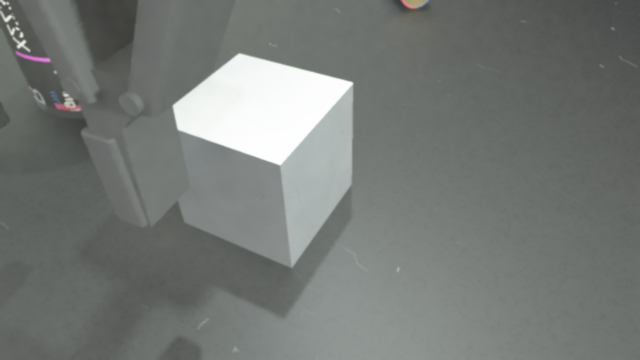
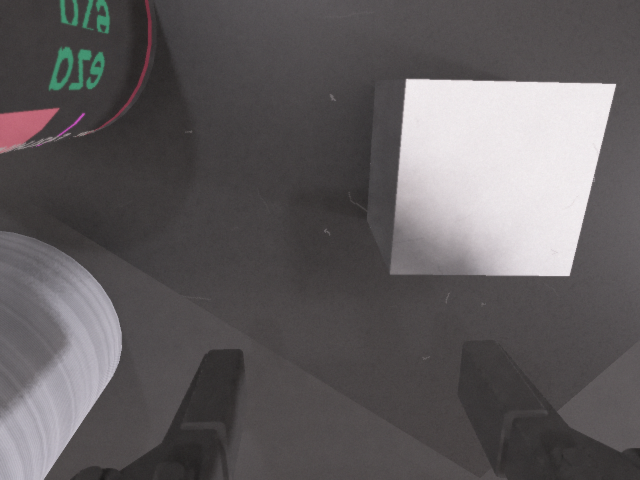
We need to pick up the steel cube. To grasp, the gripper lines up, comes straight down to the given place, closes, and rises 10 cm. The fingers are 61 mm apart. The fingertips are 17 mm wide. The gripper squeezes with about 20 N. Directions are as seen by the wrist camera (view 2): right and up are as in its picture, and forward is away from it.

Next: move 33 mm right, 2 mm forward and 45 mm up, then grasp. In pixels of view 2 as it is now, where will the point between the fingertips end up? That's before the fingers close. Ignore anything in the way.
(466, 215)

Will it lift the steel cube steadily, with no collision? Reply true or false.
true
